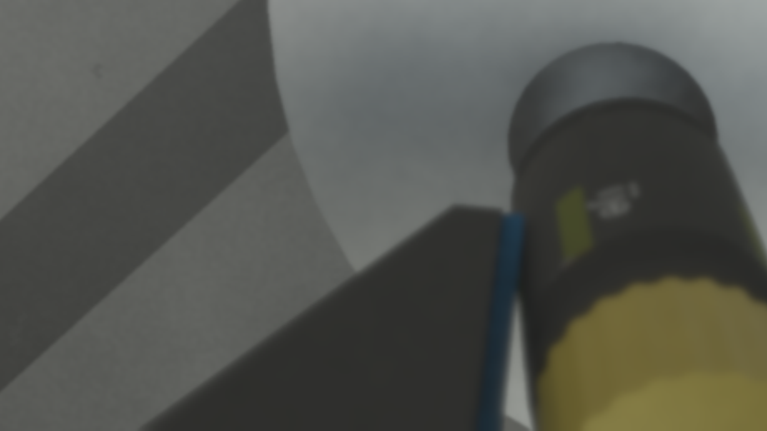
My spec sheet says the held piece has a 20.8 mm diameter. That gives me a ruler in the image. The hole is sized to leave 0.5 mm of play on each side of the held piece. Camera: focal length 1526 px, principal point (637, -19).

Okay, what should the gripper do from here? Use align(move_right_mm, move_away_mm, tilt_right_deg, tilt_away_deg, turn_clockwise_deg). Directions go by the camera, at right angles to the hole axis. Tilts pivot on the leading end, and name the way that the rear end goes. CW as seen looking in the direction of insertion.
align(-0.4, -0.2, -4, -8, 0)
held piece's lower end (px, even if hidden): (621, 192)
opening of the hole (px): (613, 145)
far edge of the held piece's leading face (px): (625, 272)
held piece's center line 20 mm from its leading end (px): (647, 299)
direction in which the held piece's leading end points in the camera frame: [-0.12, -0.30, 0.95]
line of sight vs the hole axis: 16.4°
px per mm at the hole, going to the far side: 9.4

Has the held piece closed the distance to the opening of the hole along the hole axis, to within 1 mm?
no
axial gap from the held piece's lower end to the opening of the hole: 15 mm
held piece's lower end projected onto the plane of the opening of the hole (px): (617, 147)
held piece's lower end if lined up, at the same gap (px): (616, 190)
